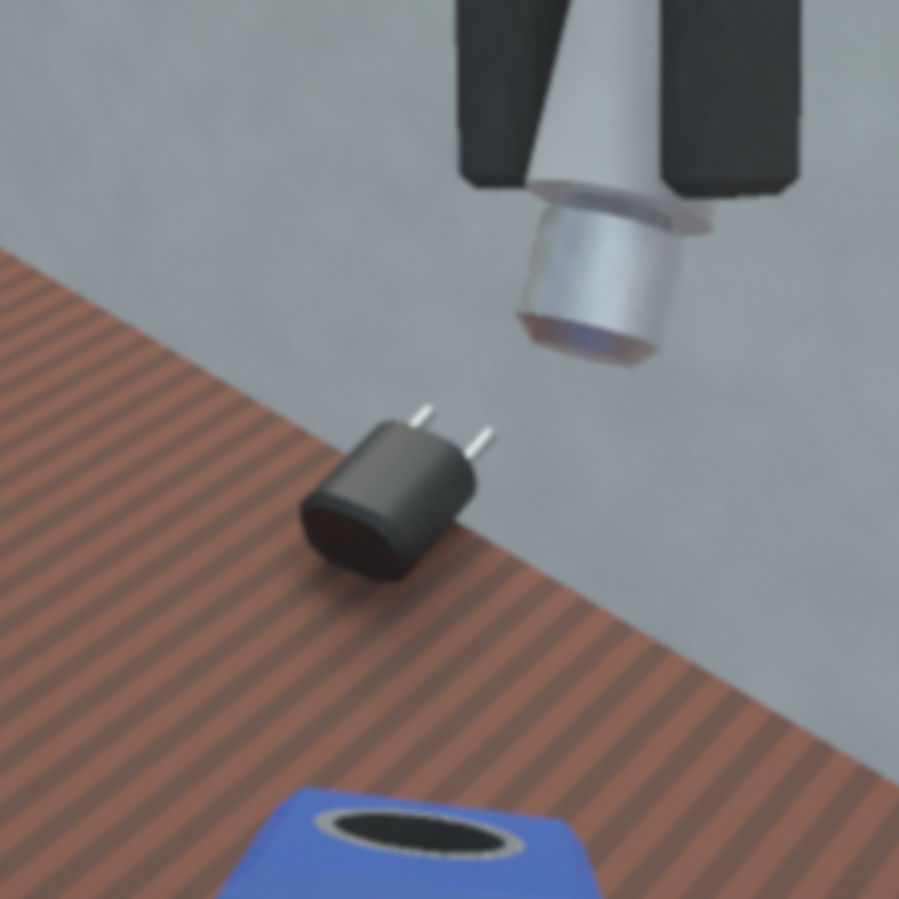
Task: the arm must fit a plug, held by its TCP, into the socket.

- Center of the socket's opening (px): (419, 832)
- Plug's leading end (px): (583, 354)
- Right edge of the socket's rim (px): (506, 844)
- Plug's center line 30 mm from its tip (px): (659, 45)
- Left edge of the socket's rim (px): (333, 821)
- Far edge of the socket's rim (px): (424, 816)
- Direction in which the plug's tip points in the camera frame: [-0.24, 0.96, -0.11]
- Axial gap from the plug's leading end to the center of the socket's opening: 42.1 mm
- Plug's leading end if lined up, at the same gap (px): (485, 329)
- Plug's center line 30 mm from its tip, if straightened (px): (621, 41)
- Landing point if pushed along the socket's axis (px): (526, 825)

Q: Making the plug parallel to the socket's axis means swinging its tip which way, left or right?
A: Right

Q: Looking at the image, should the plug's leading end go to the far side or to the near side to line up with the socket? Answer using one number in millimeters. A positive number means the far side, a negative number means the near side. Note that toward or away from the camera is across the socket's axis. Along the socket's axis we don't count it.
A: -9.2

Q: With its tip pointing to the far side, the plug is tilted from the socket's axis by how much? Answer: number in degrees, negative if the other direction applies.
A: 2

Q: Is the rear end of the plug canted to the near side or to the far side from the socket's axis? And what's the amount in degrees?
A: Near side, 2°
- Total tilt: 7°
